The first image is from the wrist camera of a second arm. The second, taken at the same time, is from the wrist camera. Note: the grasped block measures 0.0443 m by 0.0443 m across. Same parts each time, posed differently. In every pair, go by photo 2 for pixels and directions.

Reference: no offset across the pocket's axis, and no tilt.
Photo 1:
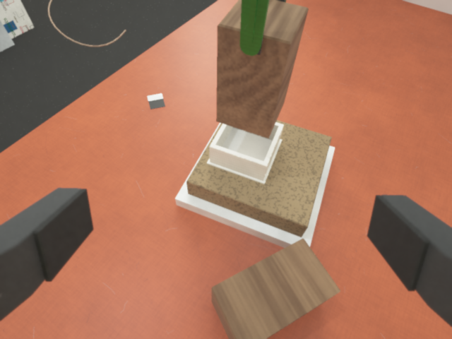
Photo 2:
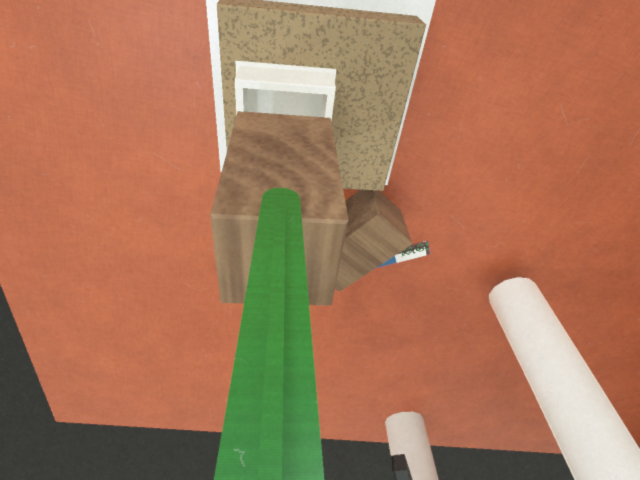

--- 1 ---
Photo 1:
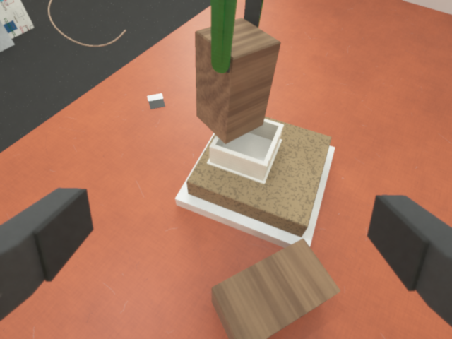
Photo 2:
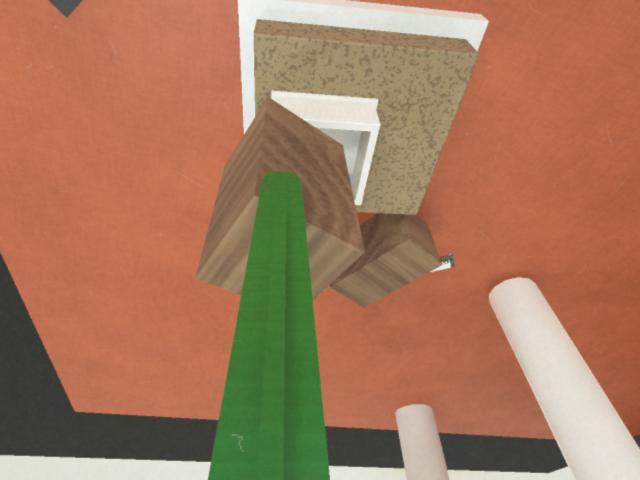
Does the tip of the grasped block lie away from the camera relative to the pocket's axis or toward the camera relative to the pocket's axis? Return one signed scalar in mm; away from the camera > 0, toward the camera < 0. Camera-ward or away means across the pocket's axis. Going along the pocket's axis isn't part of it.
-9.0

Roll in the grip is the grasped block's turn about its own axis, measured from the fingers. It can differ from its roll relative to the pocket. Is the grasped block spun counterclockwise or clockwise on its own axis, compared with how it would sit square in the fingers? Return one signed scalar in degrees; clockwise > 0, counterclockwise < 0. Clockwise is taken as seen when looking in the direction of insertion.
+30

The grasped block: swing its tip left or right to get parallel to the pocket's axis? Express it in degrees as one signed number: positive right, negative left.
0
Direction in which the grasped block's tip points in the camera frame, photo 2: [-0.04, -0.67, 0.74]

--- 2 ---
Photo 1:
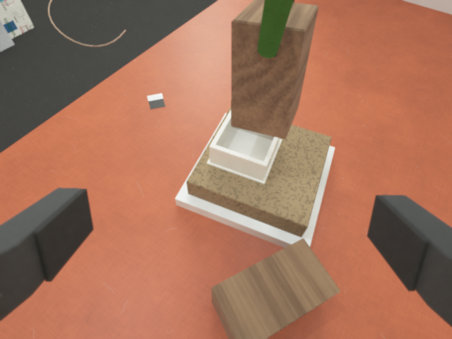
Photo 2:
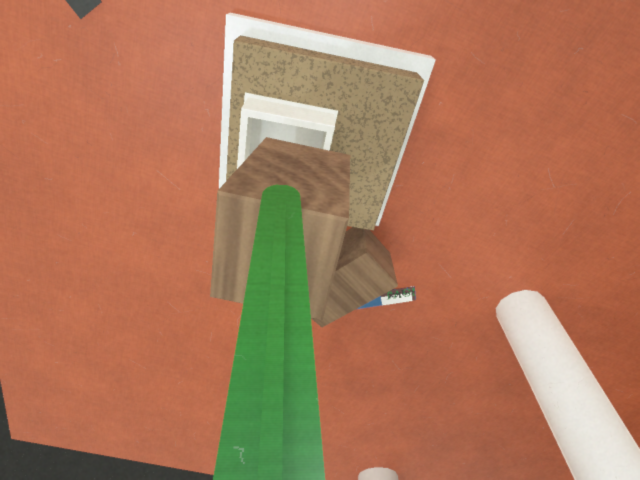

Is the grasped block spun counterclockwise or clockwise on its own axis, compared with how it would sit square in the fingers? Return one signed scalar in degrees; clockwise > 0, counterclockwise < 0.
+4

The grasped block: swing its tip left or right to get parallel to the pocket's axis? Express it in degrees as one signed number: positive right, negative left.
-5
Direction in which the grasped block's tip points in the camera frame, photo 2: [0.09, -0.46, 0.88]

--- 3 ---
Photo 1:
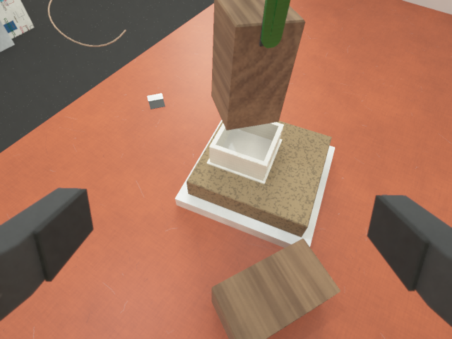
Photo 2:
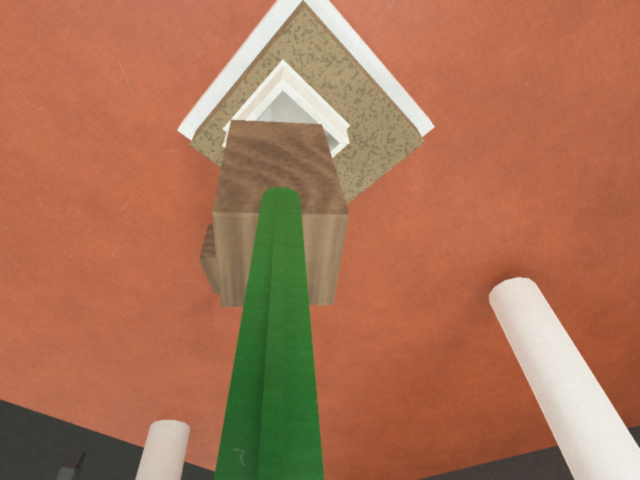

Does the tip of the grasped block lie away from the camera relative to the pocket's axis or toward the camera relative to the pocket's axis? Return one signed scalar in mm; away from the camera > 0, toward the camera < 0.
-4.4

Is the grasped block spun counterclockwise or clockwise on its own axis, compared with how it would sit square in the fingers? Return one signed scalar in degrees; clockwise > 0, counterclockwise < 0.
0

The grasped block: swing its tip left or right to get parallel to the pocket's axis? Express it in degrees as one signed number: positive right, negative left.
+3
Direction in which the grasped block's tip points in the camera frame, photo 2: [-0.10, -0.62, 0.78]

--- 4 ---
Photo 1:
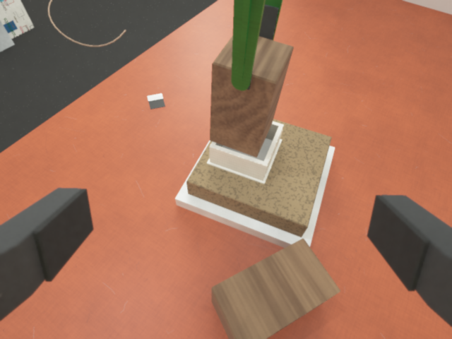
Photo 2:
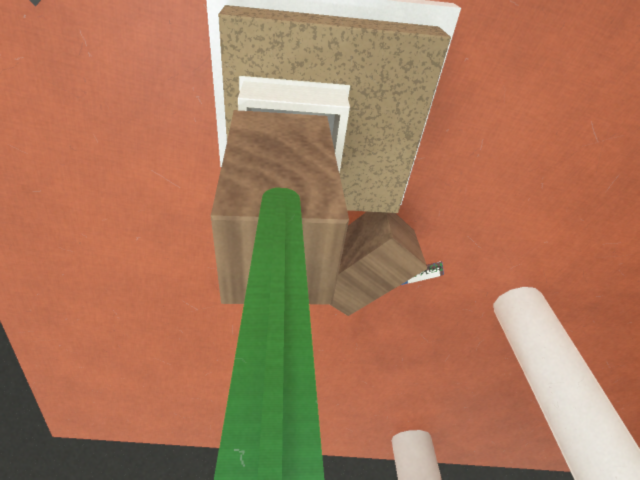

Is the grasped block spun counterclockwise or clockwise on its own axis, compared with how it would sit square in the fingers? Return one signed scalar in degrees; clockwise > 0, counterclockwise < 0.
0

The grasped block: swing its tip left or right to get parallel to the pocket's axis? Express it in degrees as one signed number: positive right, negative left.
+2
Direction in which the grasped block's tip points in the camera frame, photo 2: [-0.07, -0.67, 0.74]

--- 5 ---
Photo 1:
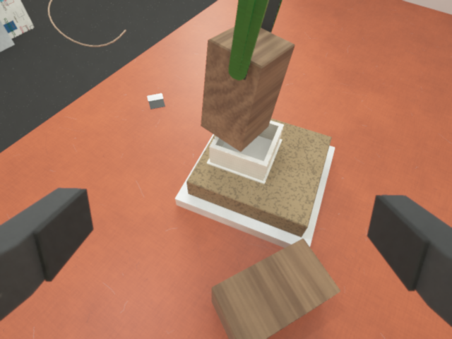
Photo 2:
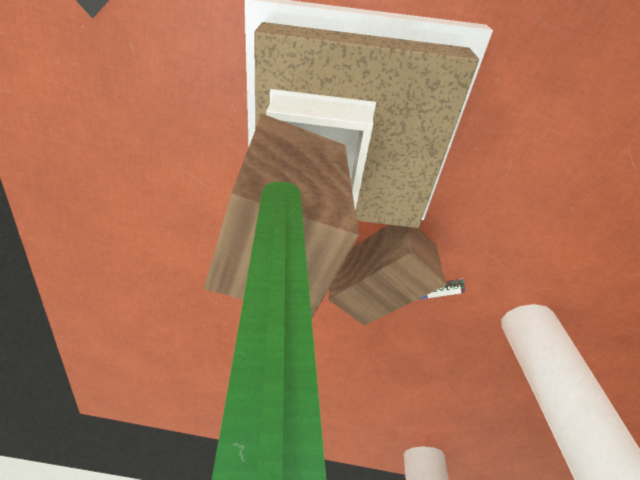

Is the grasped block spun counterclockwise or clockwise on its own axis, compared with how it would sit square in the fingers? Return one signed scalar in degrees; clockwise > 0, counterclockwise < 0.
+16

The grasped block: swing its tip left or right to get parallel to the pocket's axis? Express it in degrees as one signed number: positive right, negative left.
+3
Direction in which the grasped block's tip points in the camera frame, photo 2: [0.01, -0.59, 0.81]
